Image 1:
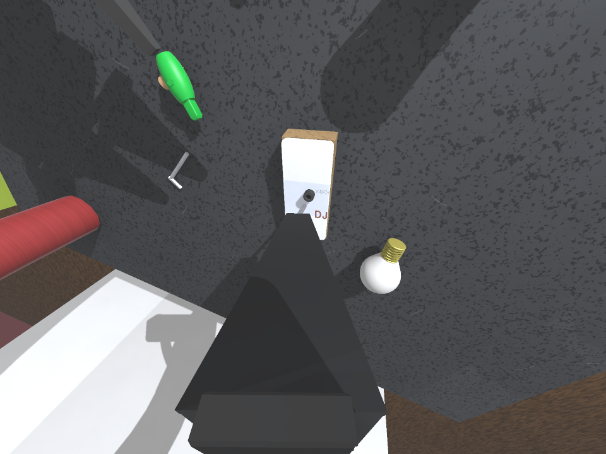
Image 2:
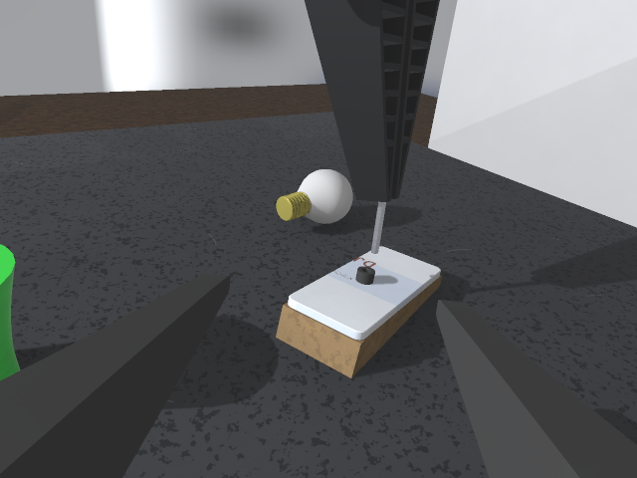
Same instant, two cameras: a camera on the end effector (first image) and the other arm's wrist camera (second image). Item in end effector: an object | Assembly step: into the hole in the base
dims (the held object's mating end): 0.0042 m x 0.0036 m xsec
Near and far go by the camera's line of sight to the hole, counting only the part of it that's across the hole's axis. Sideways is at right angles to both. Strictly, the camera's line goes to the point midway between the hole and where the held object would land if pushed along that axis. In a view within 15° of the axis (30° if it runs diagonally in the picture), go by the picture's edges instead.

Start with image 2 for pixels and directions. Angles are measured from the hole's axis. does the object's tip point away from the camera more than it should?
yes
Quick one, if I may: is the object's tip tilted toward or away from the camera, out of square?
Away
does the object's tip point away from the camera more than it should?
yes
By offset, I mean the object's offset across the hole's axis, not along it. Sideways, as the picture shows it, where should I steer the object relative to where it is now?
Further left
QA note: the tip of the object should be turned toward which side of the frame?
Left
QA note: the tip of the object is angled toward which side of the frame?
Right
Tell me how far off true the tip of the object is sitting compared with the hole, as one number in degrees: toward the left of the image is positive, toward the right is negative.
-2.9°
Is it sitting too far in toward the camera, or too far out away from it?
Too far out away from it
